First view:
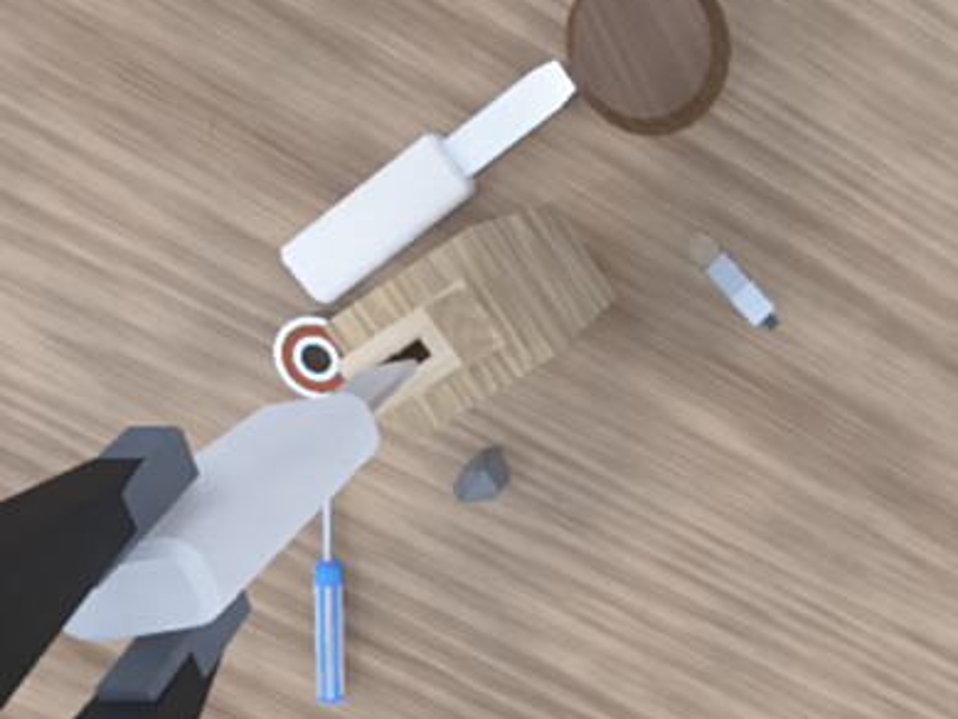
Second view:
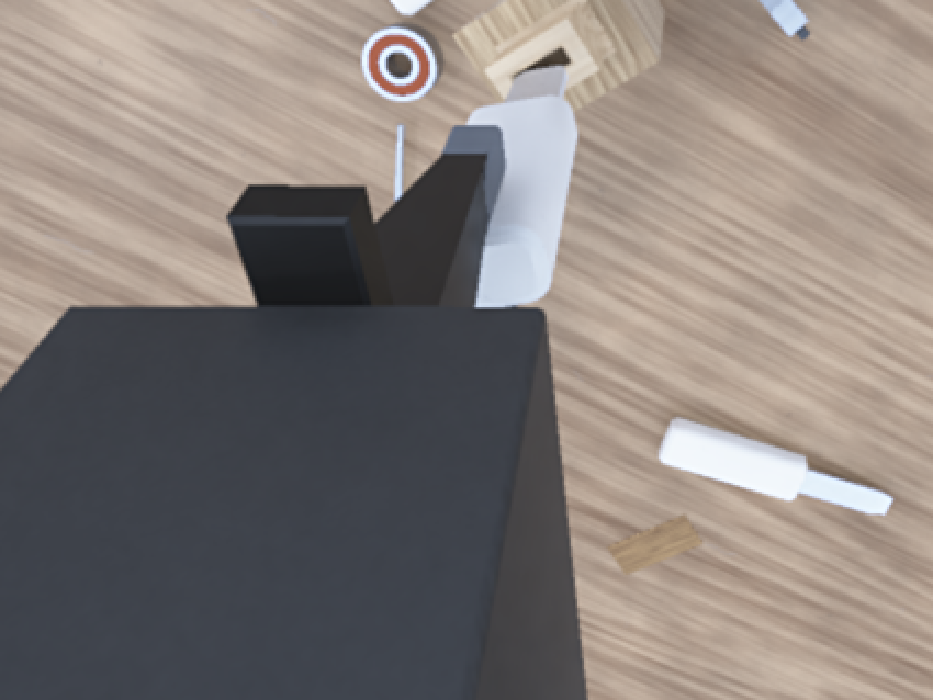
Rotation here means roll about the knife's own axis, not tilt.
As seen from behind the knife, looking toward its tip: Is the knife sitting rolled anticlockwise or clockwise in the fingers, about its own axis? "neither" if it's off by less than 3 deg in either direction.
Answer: anticlockwise
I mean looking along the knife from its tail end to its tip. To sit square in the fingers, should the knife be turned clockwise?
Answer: yes
